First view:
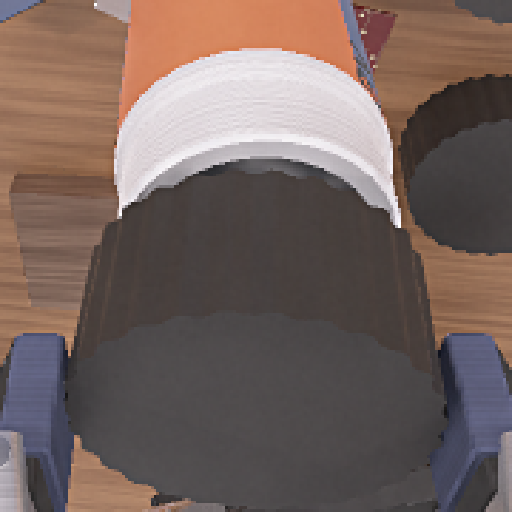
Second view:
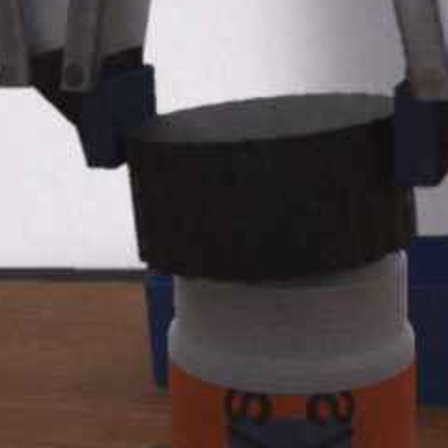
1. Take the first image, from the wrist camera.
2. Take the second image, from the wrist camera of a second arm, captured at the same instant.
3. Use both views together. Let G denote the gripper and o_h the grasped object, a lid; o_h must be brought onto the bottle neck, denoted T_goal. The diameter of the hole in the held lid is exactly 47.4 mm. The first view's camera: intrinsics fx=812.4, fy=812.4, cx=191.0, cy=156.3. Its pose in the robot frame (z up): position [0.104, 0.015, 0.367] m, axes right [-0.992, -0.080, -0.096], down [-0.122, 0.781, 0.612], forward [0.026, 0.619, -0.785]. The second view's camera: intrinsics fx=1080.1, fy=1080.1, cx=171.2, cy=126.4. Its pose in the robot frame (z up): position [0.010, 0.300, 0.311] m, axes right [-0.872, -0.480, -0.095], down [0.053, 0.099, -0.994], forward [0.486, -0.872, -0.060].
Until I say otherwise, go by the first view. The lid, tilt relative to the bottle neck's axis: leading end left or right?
Right
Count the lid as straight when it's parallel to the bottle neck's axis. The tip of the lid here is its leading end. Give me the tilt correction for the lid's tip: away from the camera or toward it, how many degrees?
Away from the camera, 2°
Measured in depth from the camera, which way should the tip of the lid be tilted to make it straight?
Away from the camera
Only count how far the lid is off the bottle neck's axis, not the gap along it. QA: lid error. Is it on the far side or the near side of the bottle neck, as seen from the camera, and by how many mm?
Far side, 6 mm
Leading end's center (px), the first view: (254, 288)
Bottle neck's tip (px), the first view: (258, 245)
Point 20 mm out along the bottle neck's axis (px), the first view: (267, 349)
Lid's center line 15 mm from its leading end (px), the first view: (252, 369)
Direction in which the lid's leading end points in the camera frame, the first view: [0.08, -0.68, 0.73]
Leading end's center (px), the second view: (275, 239)
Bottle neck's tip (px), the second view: (288, 250)
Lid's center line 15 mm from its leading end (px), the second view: (268, 162)
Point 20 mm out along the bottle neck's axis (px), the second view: (287, 150)
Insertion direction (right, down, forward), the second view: [0.03, 0.99, 0.15]
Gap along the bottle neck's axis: 4 mm
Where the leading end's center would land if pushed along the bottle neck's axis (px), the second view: (276, 257)
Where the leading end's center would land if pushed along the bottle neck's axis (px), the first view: (253, 271)
